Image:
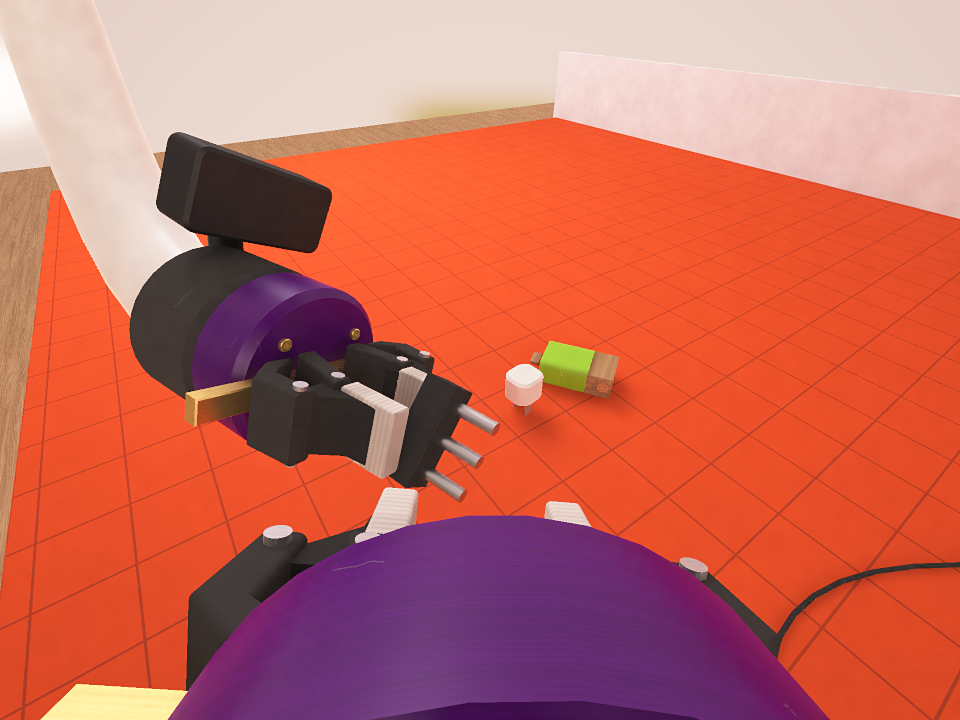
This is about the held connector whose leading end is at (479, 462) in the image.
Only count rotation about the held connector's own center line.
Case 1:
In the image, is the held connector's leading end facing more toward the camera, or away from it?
Toward

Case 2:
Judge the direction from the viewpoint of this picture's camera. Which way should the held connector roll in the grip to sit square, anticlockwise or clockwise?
Anticlockwise

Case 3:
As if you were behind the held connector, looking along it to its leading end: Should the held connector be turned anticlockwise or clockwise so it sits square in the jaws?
Clockwise
